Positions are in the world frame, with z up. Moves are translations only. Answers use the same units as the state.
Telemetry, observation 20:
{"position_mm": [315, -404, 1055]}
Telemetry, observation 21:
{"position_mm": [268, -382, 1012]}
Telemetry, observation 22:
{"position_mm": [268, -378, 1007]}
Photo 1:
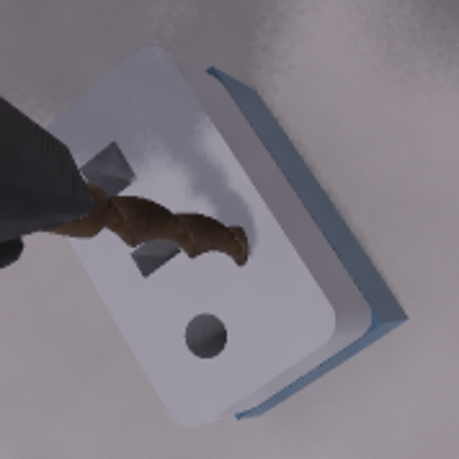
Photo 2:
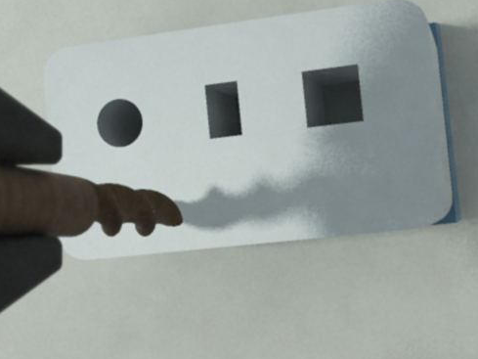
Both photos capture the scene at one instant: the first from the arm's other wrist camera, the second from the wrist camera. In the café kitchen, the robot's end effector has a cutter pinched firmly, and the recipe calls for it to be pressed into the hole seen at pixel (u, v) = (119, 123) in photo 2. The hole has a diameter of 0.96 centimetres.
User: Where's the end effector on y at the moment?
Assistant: -378 mm

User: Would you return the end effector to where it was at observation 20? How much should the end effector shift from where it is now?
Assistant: [47, -26, 48]
